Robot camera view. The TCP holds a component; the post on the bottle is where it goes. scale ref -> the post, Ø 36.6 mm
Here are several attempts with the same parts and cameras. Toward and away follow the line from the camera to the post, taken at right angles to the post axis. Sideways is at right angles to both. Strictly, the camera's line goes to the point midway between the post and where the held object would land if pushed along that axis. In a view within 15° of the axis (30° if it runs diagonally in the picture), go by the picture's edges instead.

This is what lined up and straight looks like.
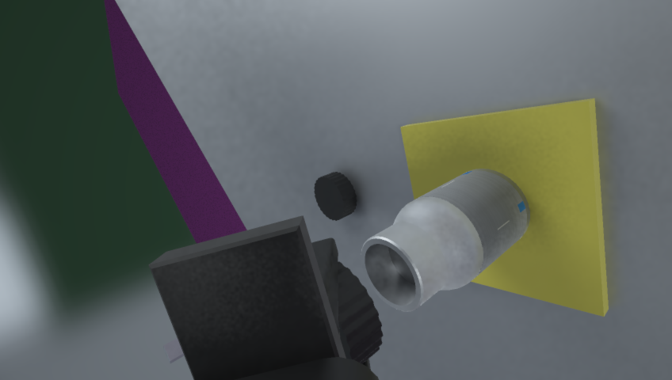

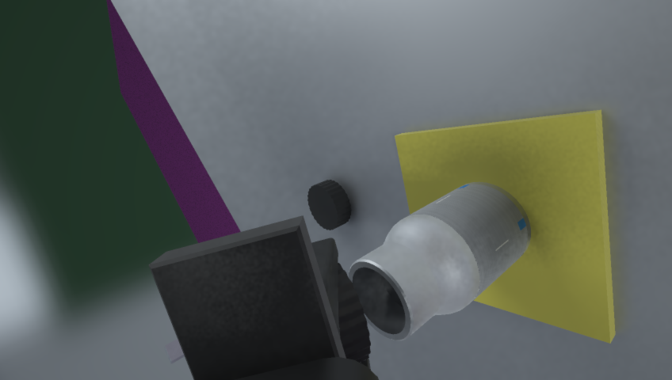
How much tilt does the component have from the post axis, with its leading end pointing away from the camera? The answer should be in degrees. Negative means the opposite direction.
-10

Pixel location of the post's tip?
(376, 300)

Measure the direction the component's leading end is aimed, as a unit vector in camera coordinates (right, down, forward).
[0.90, -0.25, 0.36]

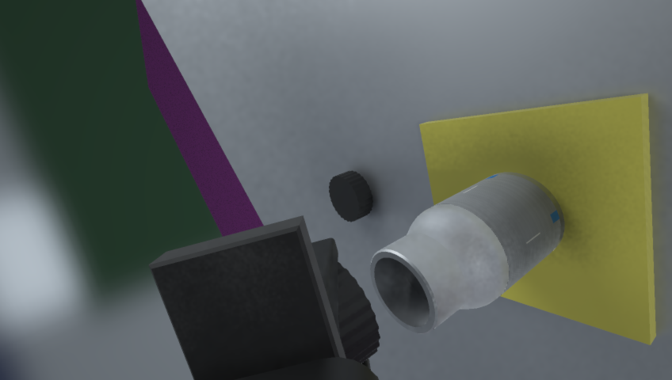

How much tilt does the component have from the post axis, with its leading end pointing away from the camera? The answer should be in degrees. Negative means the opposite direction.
0

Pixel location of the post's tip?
(399, 292)

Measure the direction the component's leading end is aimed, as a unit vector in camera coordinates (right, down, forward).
[0.80, -0.32, 0.52]

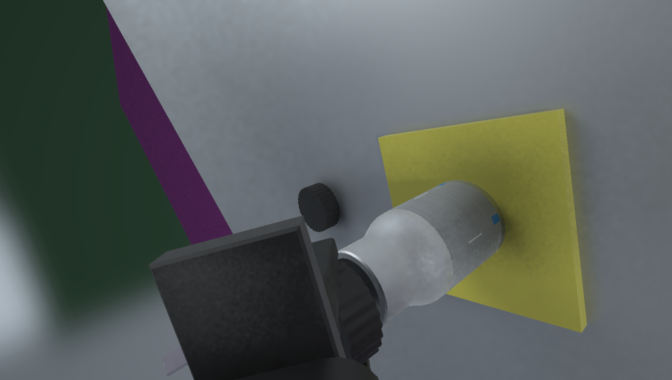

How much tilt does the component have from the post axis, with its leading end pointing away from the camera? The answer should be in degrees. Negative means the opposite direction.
+2

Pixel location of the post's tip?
(354, 290)

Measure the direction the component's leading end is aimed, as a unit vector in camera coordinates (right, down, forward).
[0.76, -0.26, 0.60]

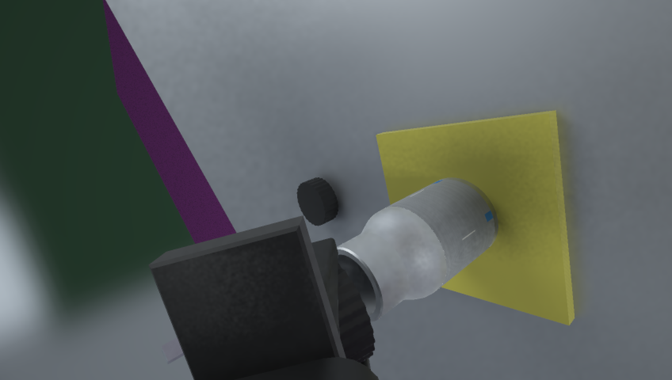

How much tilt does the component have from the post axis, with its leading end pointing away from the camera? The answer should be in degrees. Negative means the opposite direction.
-8

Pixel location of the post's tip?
(351, 285)

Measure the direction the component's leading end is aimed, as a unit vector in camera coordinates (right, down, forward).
[0.86, -0.30, 0.42]

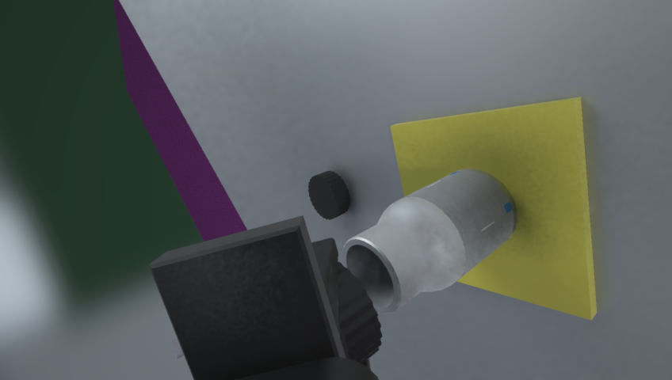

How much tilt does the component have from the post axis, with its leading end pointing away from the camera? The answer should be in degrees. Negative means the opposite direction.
0

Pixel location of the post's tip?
(368, 276)

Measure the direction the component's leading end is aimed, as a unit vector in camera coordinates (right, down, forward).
[0.77, -0.32, 0.56]
